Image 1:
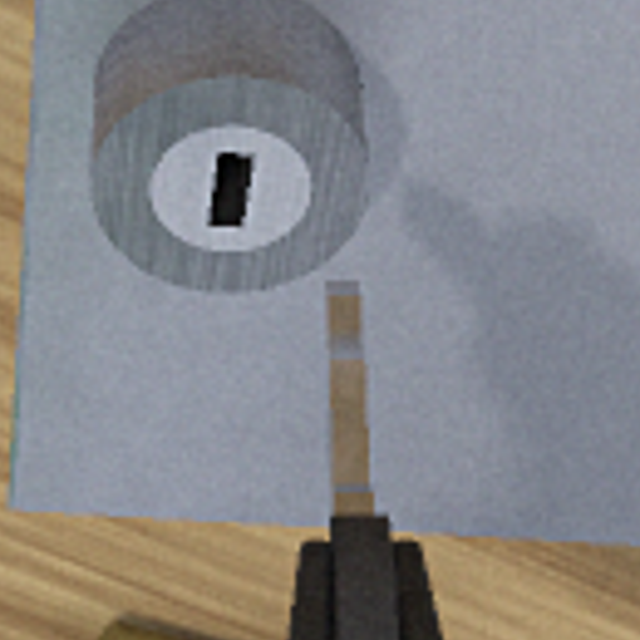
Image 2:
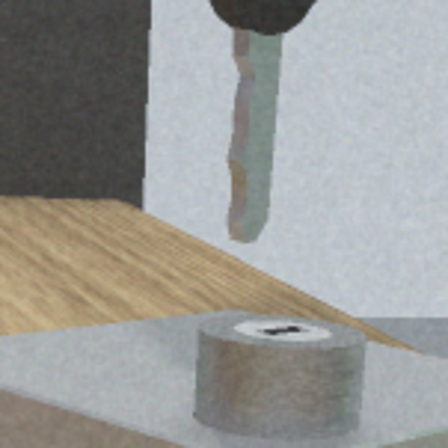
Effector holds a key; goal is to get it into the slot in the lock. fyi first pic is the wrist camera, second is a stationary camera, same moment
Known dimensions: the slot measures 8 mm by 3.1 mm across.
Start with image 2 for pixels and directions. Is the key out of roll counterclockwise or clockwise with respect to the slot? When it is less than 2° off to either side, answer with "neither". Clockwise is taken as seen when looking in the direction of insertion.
Counterclockwise
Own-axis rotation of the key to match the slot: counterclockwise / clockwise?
Clockwise
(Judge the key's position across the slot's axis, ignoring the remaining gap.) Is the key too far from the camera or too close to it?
Too far from the camera, by 6.1 mm.
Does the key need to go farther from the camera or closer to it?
Closer to the camera, by 6.1 mm.
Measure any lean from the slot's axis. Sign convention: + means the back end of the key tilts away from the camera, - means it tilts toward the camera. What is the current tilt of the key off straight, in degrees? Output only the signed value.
-2
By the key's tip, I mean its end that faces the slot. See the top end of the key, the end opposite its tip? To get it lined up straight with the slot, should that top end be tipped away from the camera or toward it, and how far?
Away from the camera, 2 degrees.
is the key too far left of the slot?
yes
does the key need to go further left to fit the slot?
no
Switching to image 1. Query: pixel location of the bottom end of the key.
[341, 291]
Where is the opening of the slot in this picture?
[230, 190]
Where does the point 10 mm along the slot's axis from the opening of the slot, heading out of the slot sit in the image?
[234, 270]
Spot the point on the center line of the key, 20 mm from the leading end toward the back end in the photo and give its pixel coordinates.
[349, 471]
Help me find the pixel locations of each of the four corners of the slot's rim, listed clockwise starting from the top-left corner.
[218, 151], [254, 154], [243, 227], [207, 225]
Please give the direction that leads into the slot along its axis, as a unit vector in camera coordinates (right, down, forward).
[-0.03, -0.76, 0.65]
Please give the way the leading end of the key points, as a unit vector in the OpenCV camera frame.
[0.00, -0.76, 0.66]
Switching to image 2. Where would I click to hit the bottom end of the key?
[242, 240]
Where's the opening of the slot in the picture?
[282, 331]
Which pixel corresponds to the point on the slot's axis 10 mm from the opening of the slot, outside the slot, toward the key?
[287, 260]
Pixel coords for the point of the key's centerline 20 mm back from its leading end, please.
[253, 97]
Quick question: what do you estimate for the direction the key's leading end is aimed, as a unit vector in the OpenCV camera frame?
[-0.11, 0.96, 0.27]
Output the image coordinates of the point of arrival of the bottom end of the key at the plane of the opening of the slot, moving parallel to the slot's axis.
[238, 320]
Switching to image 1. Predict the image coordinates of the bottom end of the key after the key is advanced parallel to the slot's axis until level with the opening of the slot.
[333, 199]
